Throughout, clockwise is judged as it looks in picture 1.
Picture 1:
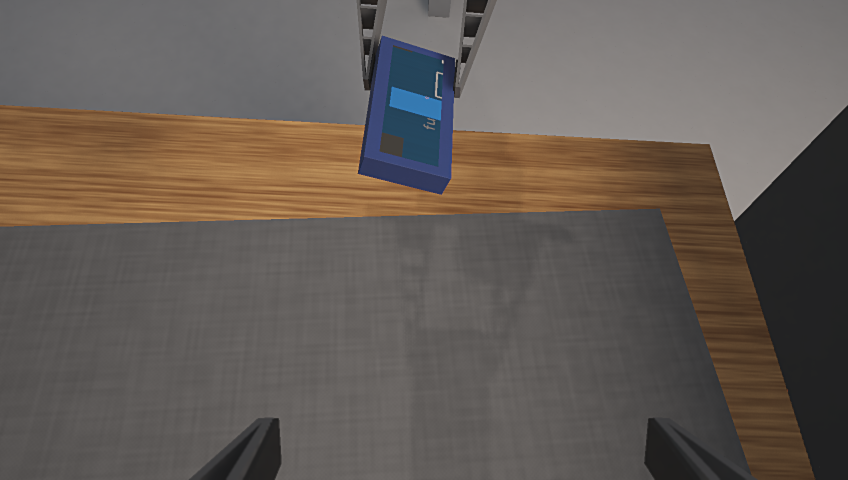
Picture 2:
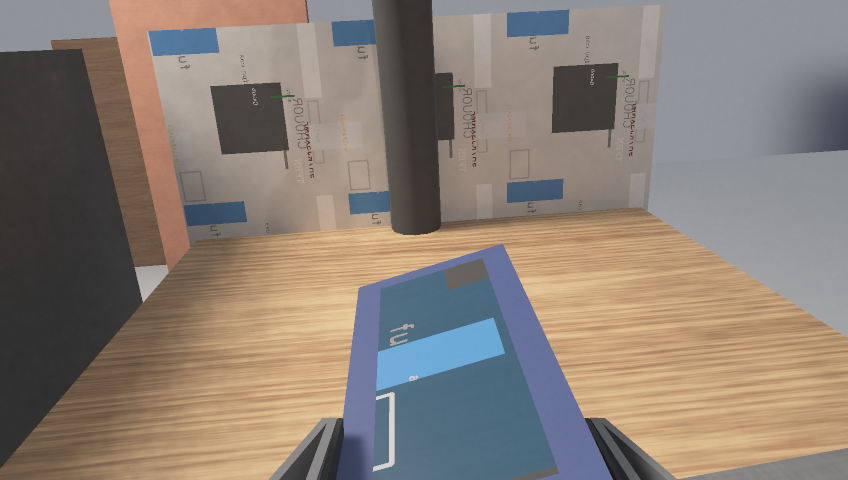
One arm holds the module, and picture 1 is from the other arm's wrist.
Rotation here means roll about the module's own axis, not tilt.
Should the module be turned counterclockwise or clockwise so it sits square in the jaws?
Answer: counterclockwise
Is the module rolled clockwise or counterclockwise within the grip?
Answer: clockwise
